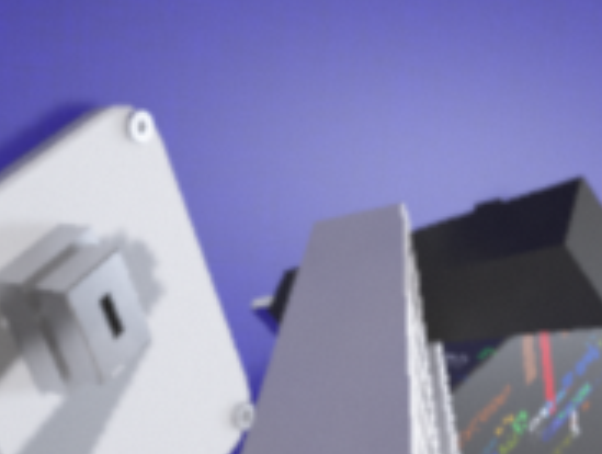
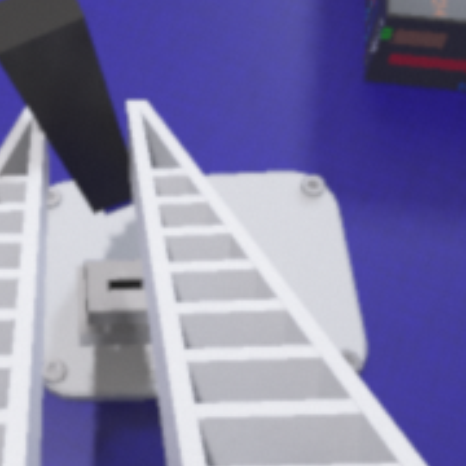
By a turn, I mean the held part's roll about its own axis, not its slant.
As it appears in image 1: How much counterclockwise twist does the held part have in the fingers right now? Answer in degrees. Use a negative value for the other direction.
+14
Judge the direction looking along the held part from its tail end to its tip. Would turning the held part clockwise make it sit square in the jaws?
yes
